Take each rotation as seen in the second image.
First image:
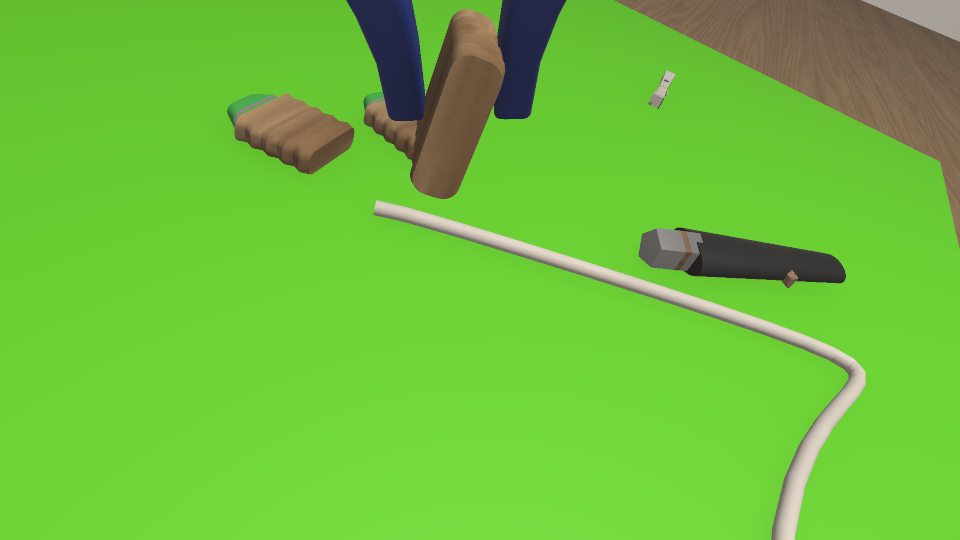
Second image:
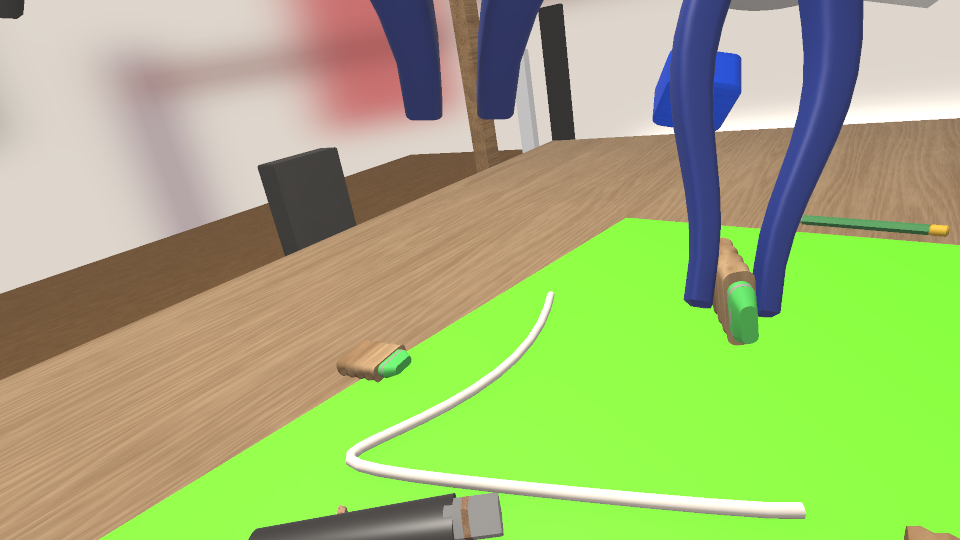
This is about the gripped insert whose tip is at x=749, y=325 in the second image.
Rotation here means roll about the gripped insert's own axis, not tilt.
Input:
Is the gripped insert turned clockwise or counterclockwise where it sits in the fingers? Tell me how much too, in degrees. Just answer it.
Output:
Counterclockwise, 21°
